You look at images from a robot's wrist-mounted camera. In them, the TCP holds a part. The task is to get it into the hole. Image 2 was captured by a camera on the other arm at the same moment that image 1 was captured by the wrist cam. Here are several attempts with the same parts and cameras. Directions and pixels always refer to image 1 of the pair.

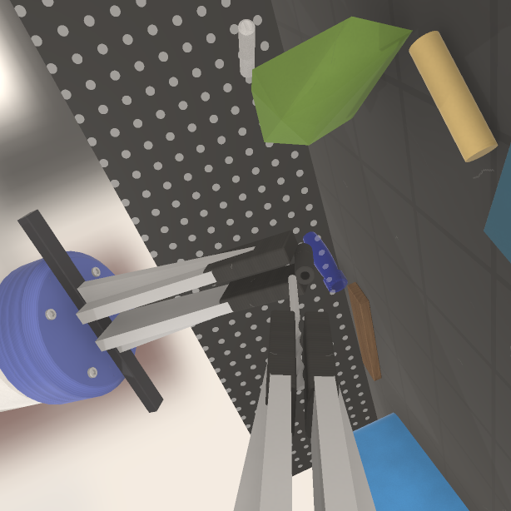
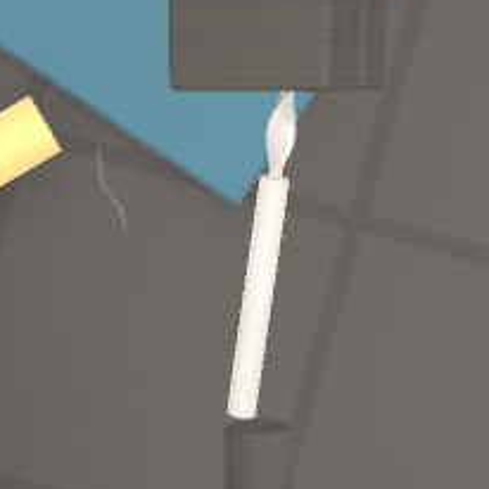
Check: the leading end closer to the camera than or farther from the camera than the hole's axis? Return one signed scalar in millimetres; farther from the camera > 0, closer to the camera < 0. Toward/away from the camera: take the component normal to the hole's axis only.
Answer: -0.5
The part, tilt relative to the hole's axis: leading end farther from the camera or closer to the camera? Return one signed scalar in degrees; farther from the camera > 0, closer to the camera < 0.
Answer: -7

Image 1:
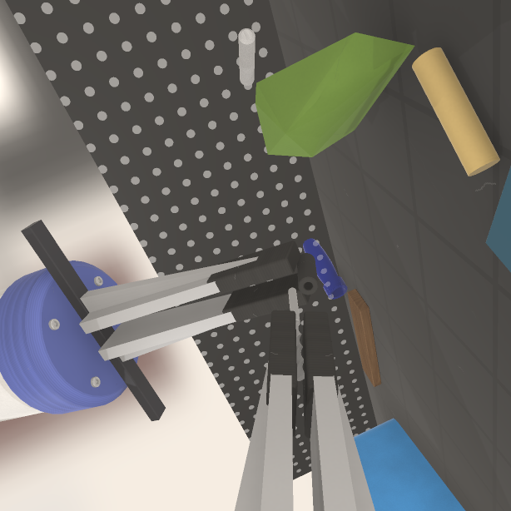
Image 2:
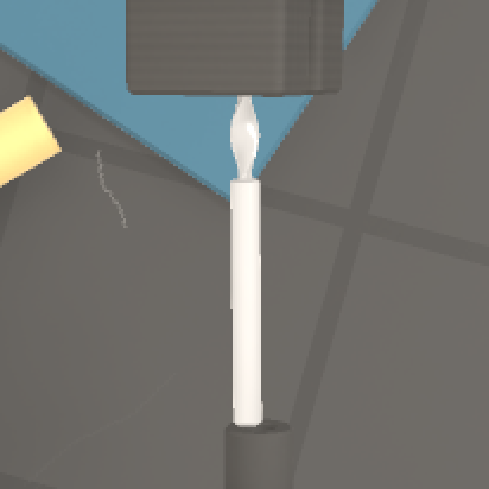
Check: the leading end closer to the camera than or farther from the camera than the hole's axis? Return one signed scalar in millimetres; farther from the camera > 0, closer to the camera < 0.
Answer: 0.6
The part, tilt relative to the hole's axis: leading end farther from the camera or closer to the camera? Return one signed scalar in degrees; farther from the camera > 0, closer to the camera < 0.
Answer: 2
